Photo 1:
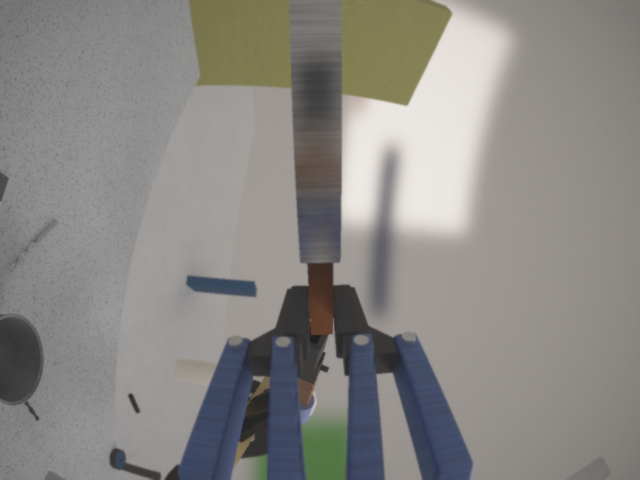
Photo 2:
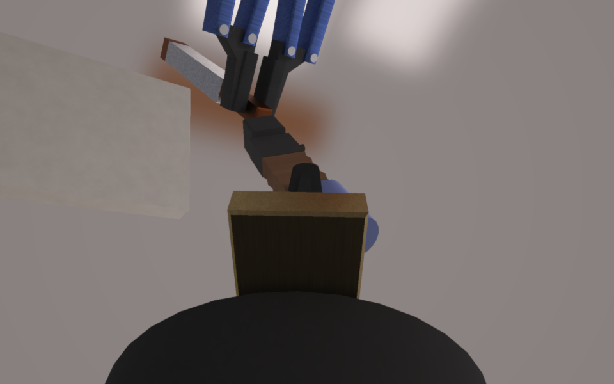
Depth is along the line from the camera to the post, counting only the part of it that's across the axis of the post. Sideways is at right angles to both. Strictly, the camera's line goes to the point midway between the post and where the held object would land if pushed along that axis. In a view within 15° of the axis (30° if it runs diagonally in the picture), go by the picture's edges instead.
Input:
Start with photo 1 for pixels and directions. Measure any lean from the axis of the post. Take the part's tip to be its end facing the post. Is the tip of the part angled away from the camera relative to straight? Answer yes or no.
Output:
no
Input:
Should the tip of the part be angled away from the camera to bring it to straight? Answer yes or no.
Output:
yes
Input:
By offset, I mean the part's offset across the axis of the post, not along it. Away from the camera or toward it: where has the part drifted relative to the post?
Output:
Away from it
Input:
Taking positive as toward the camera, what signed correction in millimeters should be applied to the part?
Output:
+5.2 mm
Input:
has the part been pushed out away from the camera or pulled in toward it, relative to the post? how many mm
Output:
pushed out away from the camera, 5.2 mm
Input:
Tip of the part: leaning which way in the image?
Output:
Right
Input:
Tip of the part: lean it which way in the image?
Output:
Left
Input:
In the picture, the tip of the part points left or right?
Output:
right
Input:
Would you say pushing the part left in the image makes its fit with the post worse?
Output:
Yes
